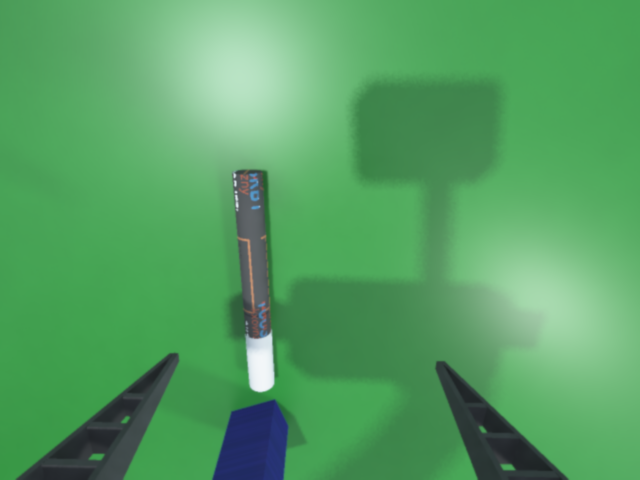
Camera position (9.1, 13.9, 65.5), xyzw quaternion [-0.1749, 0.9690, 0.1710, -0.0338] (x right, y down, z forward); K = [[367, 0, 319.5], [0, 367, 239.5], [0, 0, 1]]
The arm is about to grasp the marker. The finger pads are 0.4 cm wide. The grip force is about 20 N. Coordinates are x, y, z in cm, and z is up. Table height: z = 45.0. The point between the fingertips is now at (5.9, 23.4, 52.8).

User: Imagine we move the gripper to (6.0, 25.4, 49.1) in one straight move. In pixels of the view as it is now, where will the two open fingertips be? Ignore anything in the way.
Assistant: (194, 339) and (397, 346)

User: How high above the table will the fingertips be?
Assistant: 4.1 cm

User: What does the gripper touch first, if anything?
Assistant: Nothing

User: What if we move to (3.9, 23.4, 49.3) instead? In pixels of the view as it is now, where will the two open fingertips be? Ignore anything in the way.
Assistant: (242, 324) and (450, 331)

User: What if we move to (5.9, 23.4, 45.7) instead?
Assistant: (220, 281) and (400, 287)

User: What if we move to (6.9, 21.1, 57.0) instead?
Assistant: (113, 378) and (486, 389)

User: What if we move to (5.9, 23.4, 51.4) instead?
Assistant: (190, 336) and (426, 344)

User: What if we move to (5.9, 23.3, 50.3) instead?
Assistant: (198, 321) and (421, 328)

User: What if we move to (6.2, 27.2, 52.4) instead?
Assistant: (158, 413) and (392, 419)

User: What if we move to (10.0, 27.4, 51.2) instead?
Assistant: (89, 375) and (314, 382)
